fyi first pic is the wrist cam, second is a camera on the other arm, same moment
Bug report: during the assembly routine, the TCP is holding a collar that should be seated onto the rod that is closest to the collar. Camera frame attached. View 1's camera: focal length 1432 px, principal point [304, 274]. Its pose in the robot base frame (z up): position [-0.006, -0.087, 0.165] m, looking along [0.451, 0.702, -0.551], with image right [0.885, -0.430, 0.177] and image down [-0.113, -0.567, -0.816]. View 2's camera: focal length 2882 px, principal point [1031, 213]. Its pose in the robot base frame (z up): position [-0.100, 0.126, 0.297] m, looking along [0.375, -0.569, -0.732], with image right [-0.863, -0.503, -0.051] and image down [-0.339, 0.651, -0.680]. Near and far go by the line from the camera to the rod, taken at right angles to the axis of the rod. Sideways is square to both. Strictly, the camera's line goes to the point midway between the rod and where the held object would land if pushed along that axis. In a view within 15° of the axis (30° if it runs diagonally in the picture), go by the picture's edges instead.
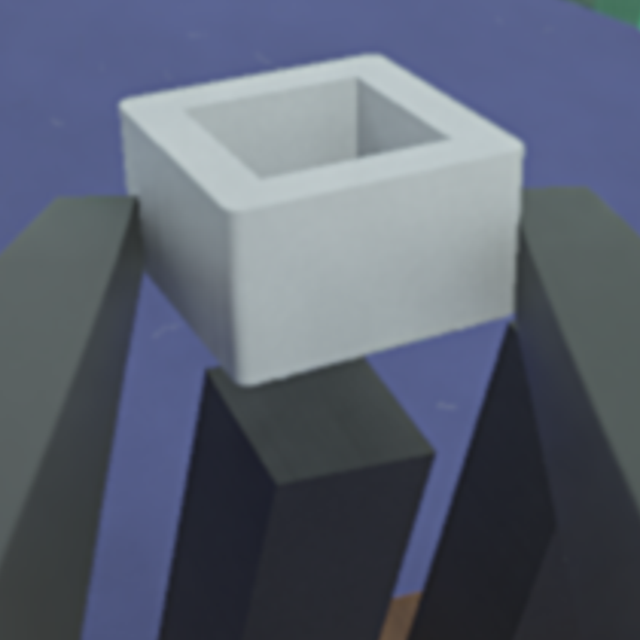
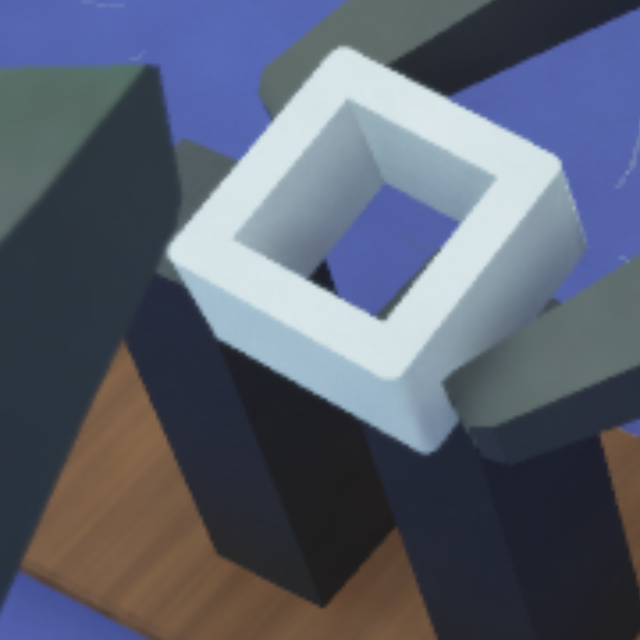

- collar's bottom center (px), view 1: [316, 284]
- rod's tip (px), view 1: [319, 409]
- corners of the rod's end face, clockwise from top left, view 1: [205, 367], [355, 344], [437, 452], [277, 484]
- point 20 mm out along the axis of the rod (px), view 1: [362, 229]
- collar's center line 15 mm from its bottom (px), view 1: [312, 130]
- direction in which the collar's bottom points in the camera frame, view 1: [0.02, 0.88, 0.47]
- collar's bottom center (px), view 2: [402, 289]
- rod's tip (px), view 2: [452, 330]
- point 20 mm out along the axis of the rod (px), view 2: [410, 193]
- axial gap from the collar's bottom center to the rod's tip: 11 mm
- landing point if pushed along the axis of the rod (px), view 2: [426, 362]
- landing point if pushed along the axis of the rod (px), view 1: [295, 379]

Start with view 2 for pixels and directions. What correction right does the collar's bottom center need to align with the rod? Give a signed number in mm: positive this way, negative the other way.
3

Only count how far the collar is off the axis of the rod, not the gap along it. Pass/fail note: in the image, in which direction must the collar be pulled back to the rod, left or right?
Right

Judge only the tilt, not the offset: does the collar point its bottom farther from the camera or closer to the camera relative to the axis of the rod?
farther

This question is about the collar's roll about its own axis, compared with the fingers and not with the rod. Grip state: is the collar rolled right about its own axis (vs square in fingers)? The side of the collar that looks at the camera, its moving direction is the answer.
yes

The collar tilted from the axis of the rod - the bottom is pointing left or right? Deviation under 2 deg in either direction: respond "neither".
right

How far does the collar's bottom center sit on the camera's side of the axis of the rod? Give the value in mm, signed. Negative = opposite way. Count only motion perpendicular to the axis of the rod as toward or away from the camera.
3

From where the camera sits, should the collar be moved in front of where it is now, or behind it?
behind
